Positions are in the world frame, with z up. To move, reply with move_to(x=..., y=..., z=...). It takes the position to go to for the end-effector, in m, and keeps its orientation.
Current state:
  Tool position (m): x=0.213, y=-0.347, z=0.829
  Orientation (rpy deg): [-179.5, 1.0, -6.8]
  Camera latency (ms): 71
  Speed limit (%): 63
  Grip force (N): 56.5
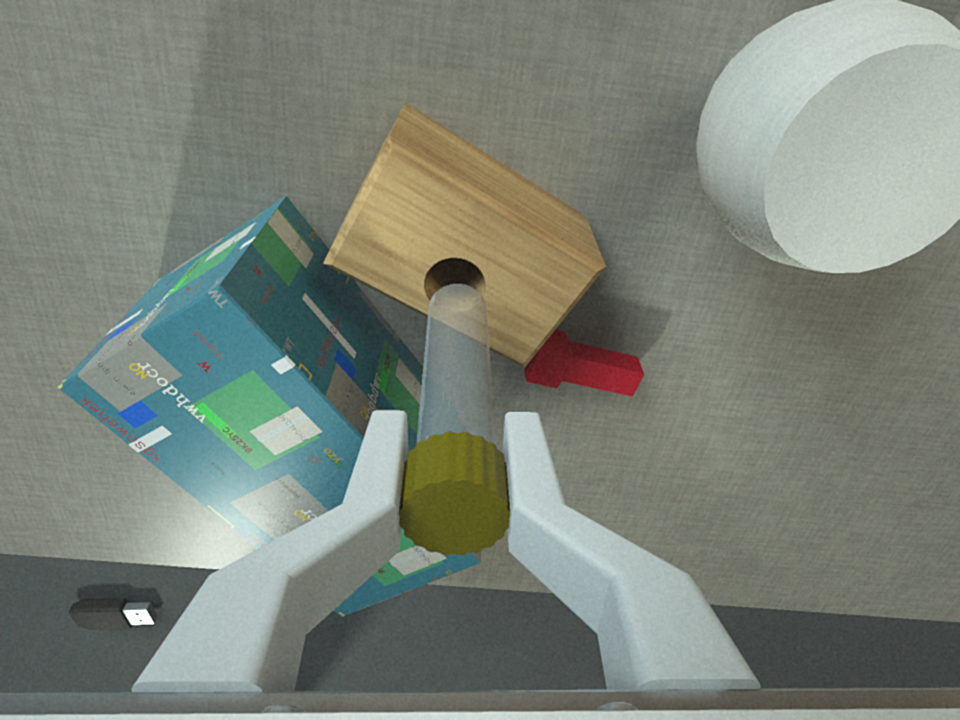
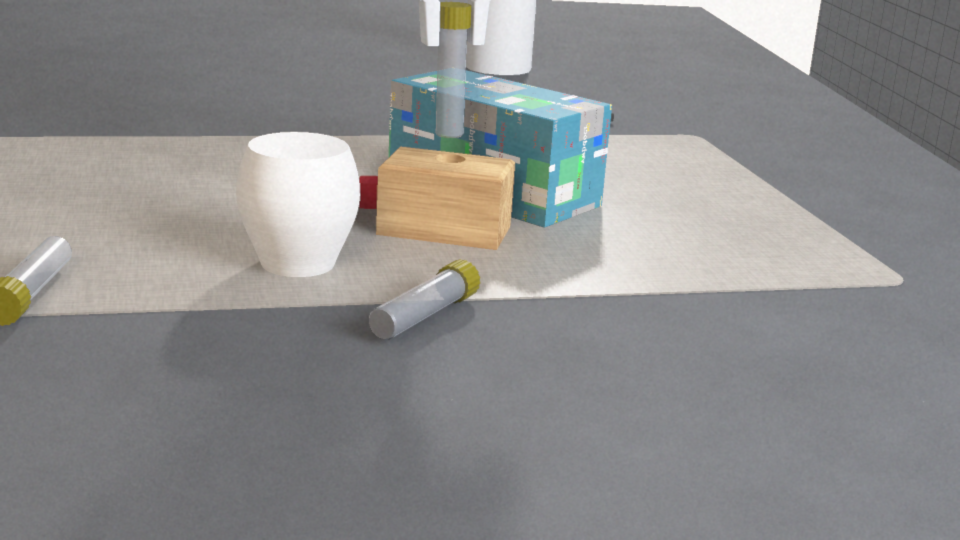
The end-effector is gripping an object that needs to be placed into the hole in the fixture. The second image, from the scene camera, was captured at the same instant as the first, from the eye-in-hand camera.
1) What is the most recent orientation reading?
[-179.5, 1.0, -6.8]

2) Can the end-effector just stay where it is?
move_to(x=0.213, y=-0.347, z=0.829)

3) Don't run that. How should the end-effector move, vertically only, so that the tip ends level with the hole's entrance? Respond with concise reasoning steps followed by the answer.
Now at x=0.213, y=-0.347, z=0.829
Move by x=0.000, y=0.000, z=-0.013
x: 0.213 + 0.000 = 0.213
y: -0.347 + 0.000 = -0.347
z: 0.829 - 0.013 = 0.816
Answer: move_to(x=0.213, y=-0.347, z=0.816)
